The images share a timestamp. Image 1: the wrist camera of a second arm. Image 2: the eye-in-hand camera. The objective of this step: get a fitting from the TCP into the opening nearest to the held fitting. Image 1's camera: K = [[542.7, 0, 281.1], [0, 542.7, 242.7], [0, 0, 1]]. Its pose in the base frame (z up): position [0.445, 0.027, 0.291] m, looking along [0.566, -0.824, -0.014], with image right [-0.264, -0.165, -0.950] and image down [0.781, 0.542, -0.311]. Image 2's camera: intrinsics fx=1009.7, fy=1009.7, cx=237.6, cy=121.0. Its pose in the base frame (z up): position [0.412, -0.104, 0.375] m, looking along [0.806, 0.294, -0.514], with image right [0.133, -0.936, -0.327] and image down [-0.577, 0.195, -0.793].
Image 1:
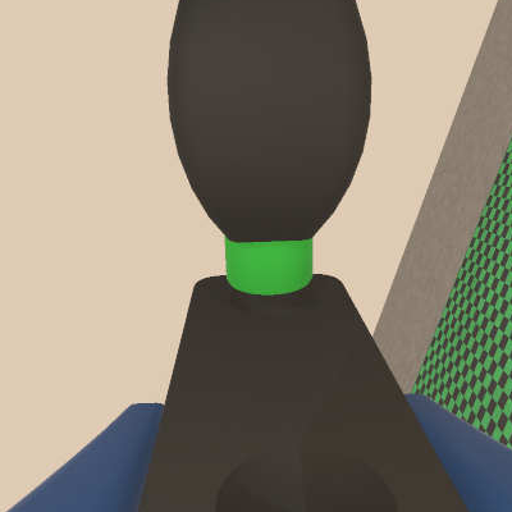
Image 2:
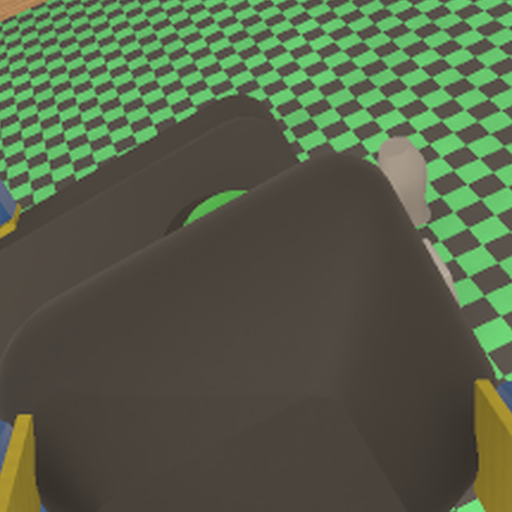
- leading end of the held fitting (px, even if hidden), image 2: (241, 248)
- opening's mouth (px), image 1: (272, 297)
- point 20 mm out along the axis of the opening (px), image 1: (272, 199)
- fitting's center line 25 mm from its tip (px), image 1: (266, 156)
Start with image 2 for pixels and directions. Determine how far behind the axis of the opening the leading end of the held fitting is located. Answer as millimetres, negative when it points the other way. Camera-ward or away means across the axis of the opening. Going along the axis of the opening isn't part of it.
-1
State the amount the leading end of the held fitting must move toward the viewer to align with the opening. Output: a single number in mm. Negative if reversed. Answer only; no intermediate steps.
-1
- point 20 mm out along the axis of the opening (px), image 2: (234, 310)
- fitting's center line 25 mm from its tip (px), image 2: (244, 326)
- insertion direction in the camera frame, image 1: [0.00, 0.97, 0.26]
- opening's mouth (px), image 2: (224, 253)
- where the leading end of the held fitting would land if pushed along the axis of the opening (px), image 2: (239, 241)
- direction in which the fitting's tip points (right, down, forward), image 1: [0.01, 0.95, 0.31]
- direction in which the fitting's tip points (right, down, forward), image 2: [-0.01, -0.23, 0.97]
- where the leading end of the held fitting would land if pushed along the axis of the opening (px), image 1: (269, 293)
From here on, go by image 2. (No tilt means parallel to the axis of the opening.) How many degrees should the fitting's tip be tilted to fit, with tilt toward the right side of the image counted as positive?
-4°
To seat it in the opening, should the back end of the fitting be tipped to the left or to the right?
right
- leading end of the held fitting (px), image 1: (269, 278)
